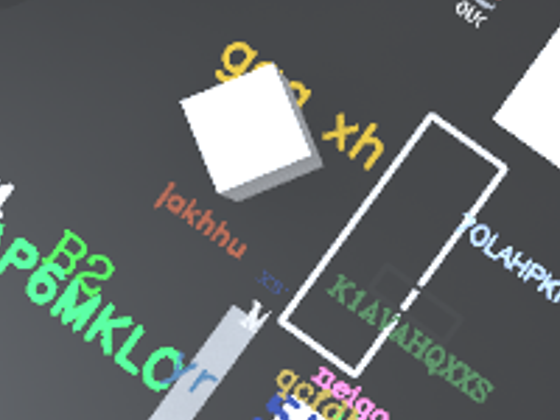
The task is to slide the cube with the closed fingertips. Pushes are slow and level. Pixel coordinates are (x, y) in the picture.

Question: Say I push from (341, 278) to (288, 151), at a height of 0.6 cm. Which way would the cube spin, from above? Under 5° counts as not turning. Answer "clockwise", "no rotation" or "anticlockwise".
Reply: anticlockwise
